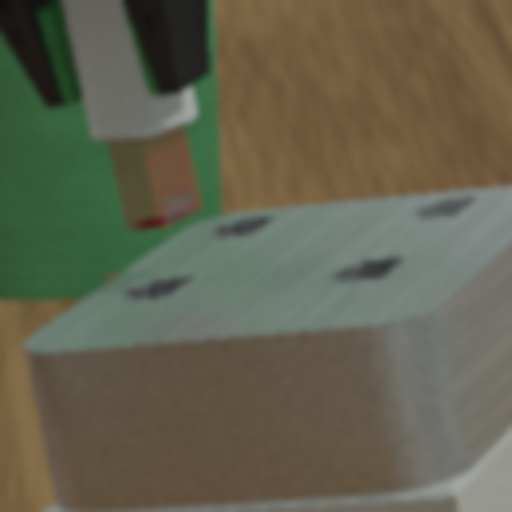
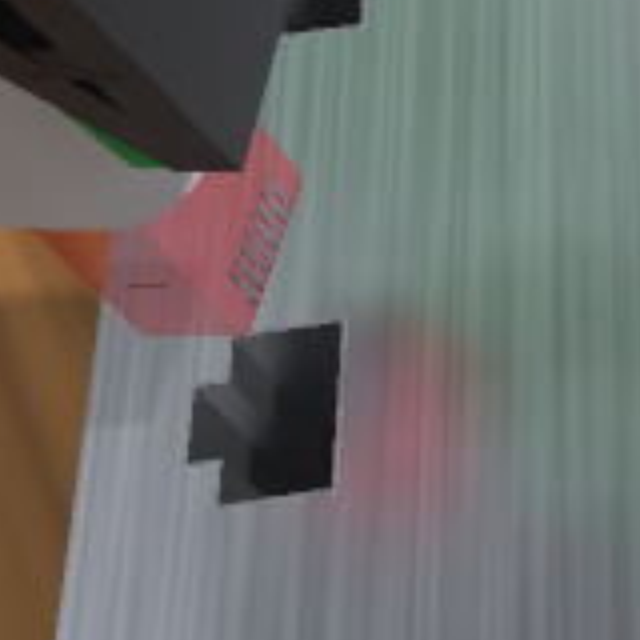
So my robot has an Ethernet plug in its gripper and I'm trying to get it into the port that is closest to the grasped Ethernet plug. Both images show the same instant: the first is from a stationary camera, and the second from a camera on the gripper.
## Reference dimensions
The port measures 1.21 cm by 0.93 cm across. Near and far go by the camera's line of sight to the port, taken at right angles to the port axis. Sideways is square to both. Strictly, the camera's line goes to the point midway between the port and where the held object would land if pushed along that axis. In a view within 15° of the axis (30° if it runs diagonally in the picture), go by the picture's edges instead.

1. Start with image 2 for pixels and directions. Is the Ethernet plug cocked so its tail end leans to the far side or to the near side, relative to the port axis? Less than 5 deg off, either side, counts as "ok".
ok
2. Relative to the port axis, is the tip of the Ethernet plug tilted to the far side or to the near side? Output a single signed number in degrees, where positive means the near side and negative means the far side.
2
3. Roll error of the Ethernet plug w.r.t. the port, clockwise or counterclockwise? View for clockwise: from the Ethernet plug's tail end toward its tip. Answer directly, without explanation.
Clockwise
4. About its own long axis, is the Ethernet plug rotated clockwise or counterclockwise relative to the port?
Clockwise
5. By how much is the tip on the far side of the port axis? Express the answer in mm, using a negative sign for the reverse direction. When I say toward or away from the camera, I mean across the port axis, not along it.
5.3
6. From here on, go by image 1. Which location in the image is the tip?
(165, 220)
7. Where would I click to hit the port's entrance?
(161, 288)
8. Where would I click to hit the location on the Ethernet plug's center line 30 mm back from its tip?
(125, 36)
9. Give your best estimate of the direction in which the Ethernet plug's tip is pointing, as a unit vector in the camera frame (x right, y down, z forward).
[0.19, 0.96, 0.20]
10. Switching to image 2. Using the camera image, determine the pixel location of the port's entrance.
(281, 411)
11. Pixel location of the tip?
(226, 256)
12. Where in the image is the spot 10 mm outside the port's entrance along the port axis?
(215, 344)
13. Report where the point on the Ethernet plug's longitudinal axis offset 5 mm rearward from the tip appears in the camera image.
(188, 215)
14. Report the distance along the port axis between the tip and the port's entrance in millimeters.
9.4 mm
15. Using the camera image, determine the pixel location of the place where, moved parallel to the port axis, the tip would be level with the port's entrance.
(286, 323)
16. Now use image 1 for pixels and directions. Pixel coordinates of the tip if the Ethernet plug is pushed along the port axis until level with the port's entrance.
(176, 277)
